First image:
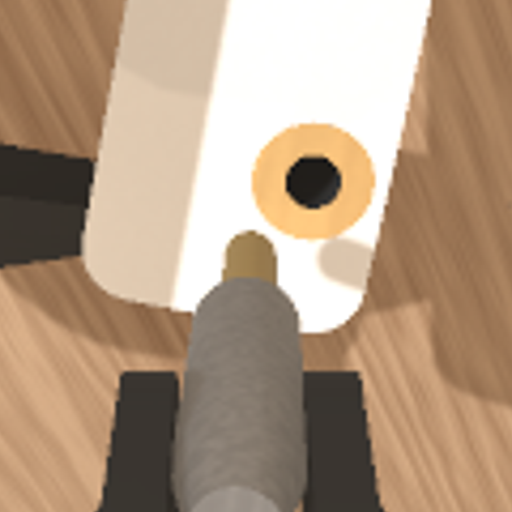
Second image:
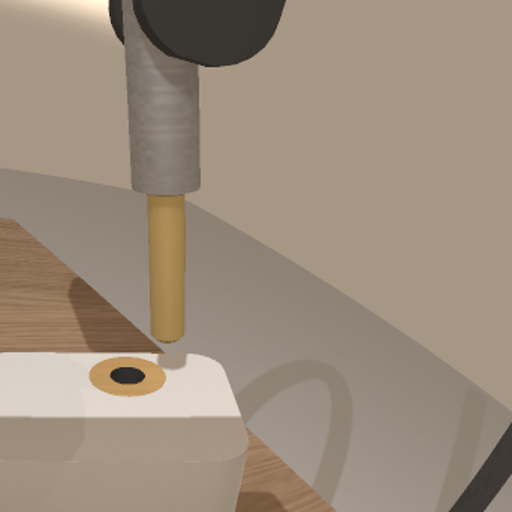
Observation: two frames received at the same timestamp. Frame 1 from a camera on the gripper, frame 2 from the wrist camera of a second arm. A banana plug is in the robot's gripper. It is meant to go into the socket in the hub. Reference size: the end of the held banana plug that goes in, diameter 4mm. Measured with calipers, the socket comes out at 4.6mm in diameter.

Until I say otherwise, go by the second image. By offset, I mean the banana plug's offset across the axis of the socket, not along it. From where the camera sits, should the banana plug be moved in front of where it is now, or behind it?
behind
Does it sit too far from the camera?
No.
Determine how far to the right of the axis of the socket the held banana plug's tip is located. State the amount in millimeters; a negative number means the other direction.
+5
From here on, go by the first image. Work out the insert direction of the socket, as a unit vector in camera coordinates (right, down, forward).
[-0.01, -0.16, 0.99]
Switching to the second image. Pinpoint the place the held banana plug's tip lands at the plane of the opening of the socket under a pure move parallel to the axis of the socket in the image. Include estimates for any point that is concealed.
(163, 393)
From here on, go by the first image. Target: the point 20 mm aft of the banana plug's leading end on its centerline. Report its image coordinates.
(245, 337)
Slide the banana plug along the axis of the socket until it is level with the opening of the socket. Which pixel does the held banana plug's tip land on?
(250, 220)
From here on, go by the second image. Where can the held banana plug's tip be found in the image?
(167, 337)
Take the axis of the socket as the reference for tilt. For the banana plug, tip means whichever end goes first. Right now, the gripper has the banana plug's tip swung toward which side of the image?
Right
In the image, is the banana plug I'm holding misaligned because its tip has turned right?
Yes
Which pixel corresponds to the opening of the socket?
(127, 375)
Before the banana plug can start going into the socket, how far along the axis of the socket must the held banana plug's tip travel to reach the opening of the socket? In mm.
8 mm
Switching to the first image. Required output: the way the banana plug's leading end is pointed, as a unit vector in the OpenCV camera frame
[0.00, -0.08, 1.00]
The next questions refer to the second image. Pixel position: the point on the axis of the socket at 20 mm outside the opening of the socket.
(132, 227)
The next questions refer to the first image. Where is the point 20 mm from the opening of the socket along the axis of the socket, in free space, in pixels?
(323, 268)
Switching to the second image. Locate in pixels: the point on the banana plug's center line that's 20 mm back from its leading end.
(165, 168)
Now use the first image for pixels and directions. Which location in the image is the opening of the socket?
(313, 182)
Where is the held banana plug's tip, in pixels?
(250, 253)
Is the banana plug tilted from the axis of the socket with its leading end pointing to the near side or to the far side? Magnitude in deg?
far side, 4.1 degrees
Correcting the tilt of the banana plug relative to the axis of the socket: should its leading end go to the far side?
no
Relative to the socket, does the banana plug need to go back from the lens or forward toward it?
Forward toward the lens, 3 mm.
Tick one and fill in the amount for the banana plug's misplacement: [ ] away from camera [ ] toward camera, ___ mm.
Away from camera, 3 mm
